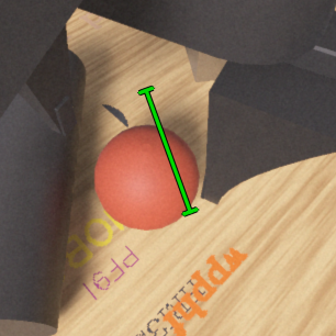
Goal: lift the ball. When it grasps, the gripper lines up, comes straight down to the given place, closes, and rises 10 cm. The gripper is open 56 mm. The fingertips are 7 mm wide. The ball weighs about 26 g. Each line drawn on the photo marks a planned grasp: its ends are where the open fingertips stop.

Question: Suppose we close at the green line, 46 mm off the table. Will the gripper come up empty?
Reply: Yes.
